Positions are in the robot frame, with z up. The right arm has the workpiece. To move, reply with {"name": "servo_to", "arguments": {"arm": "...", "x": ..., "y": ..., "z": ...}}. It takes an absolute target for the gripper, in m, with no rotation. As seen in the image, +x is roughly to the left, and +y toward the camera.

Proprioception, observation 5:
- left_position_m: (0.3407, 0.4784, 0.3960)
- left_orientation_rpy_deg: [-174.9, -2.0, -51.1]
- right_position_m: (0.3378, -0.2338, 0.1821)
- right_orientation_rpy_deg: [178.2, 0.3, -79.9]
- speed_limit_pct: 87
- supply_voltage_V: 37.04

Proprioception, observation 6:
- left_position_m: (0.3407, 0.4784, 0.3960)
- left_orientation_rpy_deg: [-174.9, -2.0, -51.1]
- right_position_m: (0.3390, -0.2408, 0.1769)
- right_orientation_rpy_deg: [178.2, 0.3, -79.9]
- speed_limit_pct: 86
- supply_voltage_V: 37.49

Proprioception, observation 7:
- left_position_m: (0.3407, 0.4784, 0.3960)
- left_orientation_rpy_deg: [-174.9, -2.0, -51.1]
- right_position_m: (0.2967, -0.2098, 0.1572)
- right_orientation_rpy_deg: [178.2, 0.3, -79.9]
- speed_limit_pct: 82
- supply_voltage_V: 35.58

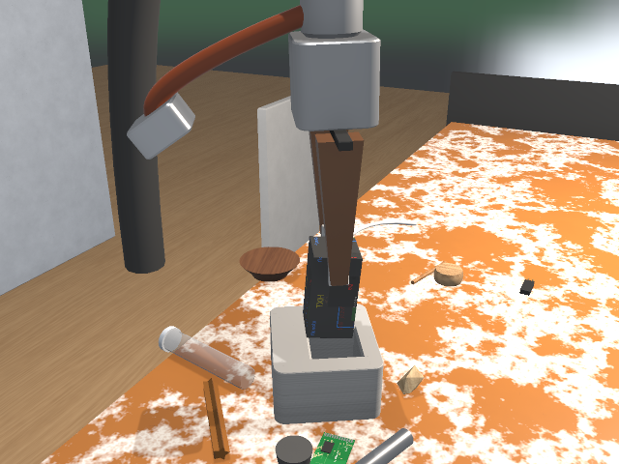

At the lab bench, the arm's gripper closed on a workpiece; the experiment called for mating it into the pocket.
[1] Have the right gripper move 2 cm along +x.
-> {"name": "servo_to", "arguments": {"arm": "right", "x": 0.3167, "y": -0.2098, "z": 0.1572}}
